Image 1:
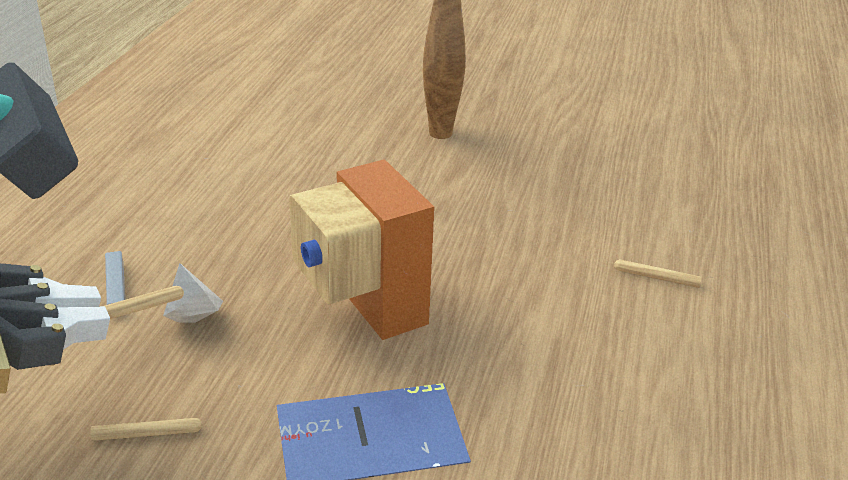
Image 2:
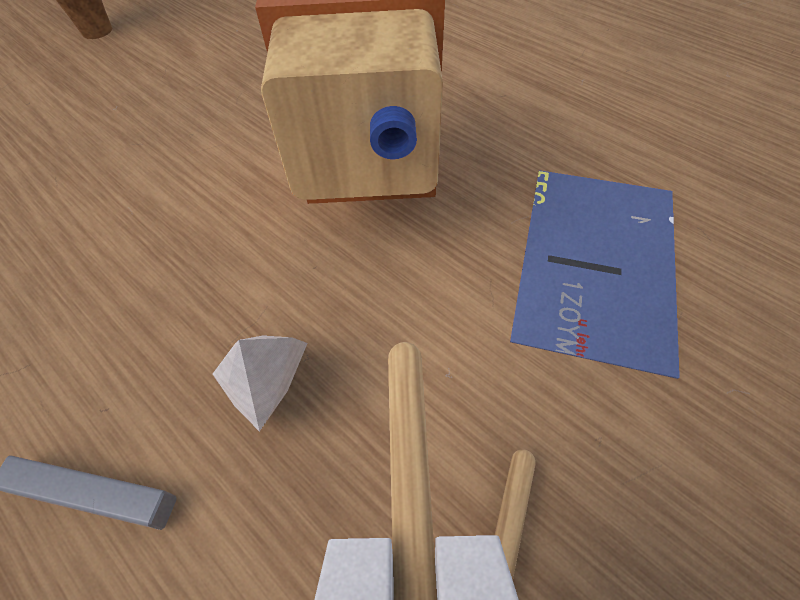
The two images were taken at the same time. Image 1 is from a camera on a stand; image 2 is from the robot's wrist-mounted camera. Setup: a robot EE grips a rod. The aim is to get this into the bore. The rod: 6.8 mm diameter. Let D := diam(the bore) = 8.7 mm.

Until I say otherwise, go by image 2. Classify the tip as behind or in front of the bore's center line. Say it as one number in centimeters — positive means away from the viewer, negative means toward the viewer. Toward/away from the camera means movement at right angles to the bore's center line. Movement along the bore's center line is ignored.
0.00
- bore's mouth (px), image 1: (305, 255)
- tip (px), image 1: (183, 290)
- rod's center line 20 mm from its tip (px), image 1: (141, 302)
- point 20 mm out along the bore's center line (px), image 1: (269, 265)
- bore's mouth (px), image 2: (393, 140)
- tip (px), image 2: (404, 344)
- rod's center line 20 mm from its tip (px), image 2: (408, 440)
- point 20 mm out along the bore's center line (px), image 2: (396, 192)
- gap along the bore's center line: 6.38 cm
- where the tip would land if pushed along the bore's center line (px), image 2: (393, 140)
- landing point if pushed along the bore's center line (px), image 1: (305, 255)
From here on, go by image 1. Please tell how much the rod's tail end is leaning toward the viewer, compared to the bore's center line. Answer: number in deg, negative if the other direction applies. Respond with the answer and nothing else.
0
